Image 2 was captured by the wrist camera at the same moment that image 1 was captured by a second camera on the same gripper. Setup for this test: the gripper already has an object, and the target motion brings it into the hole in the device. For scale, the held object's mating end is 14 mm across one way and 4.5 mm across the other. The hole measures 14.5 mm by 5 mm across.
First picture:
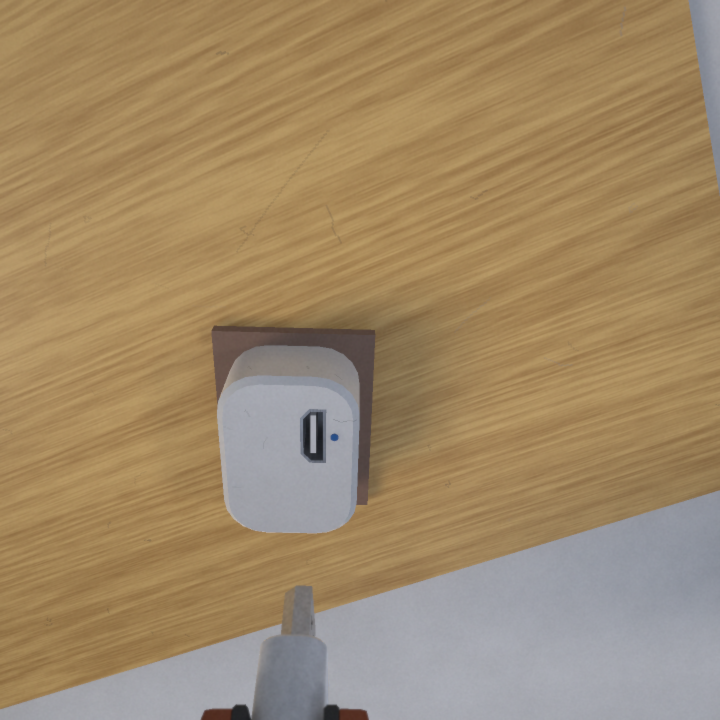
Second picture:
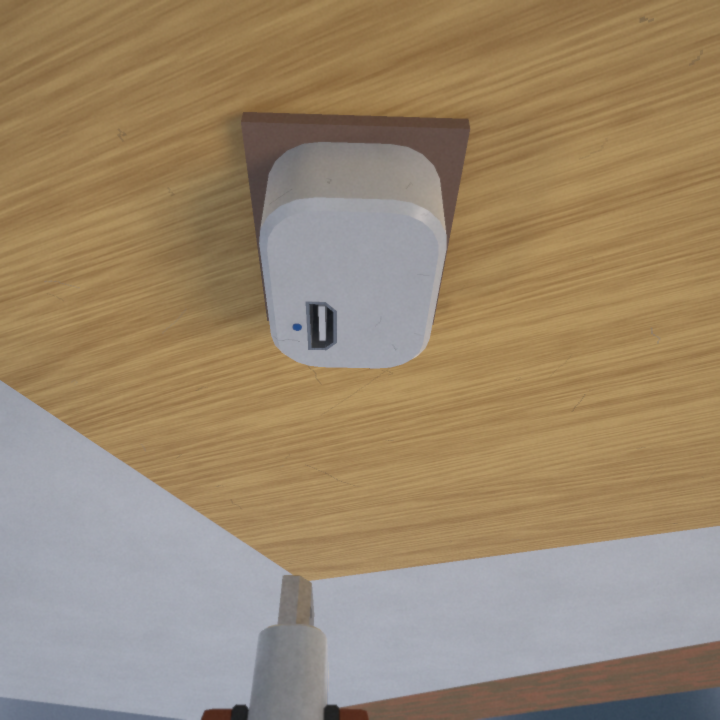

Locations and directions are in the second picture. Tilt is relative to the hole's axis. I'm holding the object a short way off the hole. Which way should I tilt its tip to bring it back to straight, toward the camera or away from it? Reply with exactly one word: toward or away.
toward

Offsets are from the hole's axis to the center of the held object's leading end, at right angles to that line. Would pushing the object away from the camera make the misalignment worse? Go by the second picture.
Yes

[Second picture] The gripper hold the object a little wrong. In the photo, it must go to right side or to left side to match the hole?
Right side
